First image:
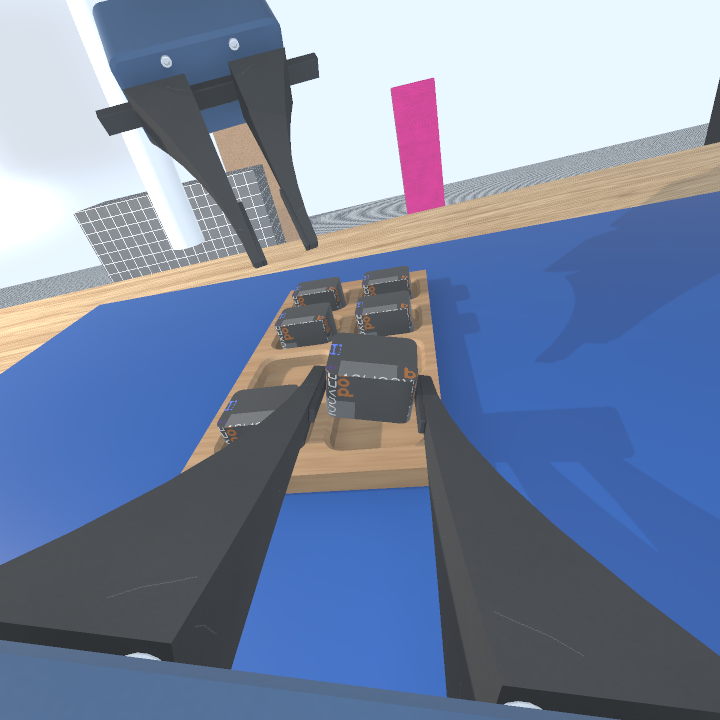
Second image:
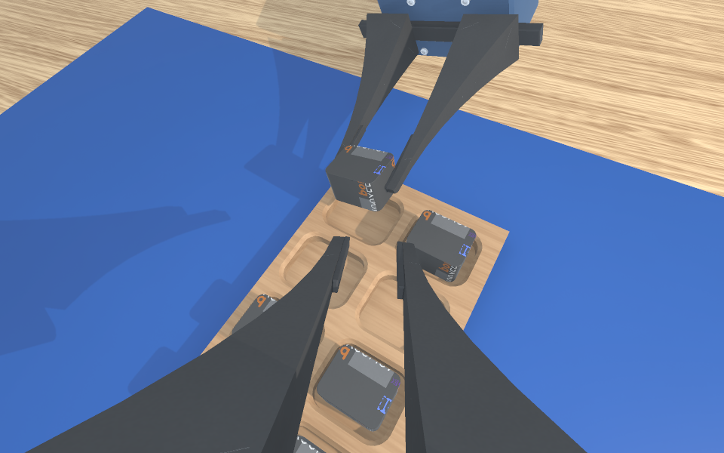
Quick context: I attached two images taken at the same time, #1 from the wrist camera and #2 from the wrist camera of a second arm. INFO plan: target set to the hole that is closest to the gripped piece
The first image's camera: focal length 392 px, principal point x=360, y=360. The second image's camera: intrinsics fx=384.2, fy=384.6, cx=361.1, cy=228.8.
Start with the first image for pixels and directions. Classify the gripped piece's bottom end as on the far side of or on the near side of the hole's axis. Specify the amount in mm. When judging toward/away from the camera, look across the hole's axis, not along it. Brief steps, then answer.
The first image: lower end at x=369, y=397, hole at x=377, y=416
The second image: lower end at x=366, y=191, hole at x=363, y=211
Let g be the gap along the axis, d the offset away from the first image's camera, and s the offset to the right in the first image
s ≈ -1.0 mm
In the first image it looks 7.7 mm out along the axis: 0.76 g + 0.64 d = 7.7
In the second image it looks 11.1 mm out along the axis: 0.54 g - 0.78 d + 0.3 s = 11.1
Solving: g = 14.2 mm, d = -4.8 mm
Answer: 4.8 mm to the near side

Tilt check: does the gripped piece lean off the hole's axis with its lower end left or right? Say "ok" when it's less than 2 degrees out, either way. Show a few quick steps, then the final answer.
Lower end at x=369, y=397
20 mm back along its center line: x=373, y=355
If it were straight, that would be at x=359, y=353
The difference has a component of 12.8 px right
At about 2.81 px/mm, that's 12.8 / 2.81 = 4.6 mm
Its tail end leans asin(4.6 / 20) = 13° that way, so its lower end points left
Answer: Left

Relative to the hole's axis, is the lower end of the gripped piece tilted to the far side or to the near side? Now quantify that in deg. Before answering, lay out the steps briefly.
If it were straight, the gripped piece would be seen about 53° from end-on
It's seen about 46° from end-on
Its tail end leans 53 - 46 = 7° to the near side, so its lower end points to the far side
Answer: 7 degrees to the far side

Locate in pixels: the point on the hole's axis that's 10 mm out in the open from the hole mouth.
x=372, y=397

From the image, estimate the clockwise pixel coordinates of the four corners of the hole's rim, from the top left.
x=337, y=396, x=422, y=387, x=425, y=440, x=325, y=448

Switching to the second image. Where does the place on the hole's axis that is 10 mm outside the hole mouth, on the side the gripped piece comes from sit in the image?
x=362, y=201

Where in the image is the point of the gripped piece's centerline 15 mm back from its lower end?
x=361, y=170

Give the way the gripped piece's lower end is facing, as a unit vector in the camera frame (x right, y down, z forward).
[0.21, 0.65, 0.73]

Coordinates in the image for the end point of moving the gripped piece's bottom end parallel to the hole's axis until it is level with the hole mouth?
x=367, y=205

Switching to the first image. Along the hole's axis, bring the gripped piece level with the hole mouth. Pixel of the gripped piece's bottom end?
x=376, y=424
